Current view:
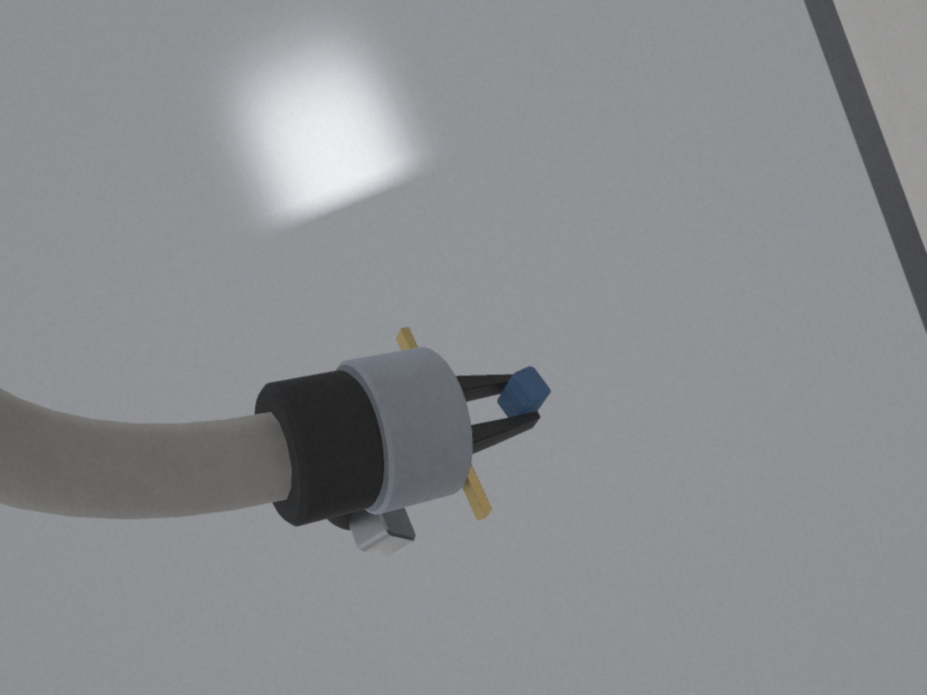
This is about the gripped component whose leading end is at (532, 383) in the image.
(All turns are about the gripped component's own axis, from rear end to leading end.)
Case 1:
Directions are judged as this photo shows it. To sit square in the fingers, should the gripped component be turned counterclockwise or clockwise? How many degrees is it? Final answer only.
Clockwise, 11°

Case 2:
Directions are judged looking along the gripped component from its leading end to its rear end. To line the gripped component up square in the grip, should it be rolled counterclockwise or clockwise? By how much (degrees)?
Clockwise, 11°

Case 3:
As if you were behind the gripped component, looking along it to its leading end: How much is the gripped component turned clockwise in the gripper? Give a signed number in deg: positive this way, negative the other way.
11

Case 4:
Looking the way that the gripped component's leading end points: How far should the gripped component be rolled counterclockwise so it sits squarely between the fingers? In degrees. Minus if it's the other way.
11
